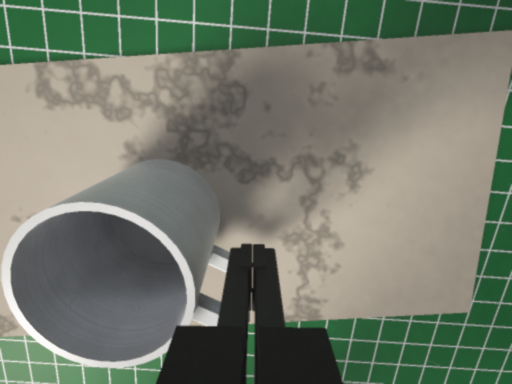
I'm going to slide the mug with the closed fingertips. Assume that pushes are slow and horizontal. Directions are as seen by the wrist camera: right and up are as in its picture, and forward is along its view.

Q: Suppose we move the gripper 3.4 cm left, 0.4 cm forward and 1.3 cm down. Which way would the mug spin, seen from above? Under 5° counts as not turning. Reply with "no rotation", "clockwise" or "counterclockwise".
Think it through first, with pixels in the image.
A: The push goes from (252, 264) to (185, 288).
In the image, it goes mostly left.
The center of mass is at (154, 242). Projected to the push's height, it's at (136, 267).
The push's line passes below the center of mass.
Pushing left, below the center of mass, turns it clockwise.
Answer: clockwise
